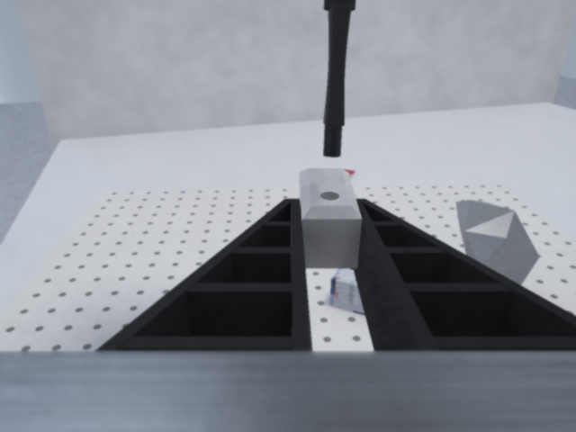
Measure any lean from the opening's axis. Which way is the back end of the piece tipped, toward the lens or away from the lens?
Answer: Away from the lens
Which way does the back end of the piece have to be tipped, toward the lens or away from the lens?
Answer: Toward the lens
